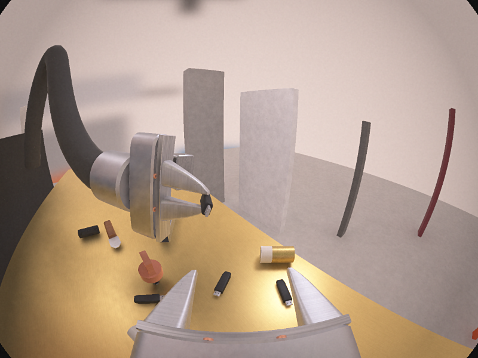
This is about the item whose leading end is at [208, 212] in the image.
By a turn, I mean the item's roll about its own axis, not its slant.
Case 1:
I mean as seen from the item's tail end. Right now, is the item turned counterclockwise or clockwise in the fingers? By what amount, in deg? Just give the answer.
16° counterclockwise
